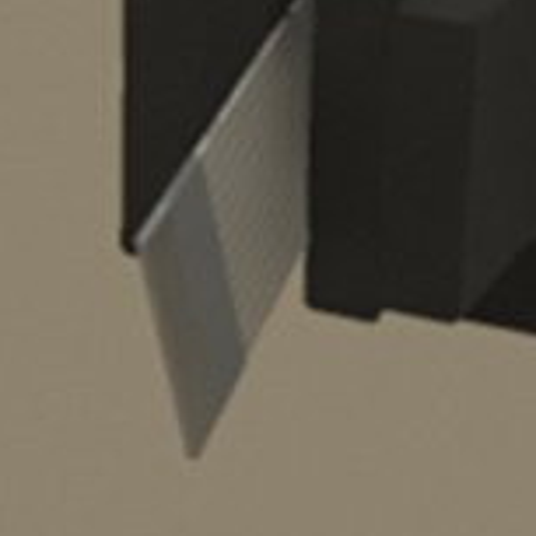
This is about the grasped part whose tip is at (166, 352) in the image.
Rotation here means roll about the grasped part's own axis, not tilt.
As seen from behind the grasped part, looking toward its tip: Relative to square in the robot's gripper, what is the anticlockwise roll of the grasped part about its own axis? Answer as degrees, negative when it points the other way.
-10
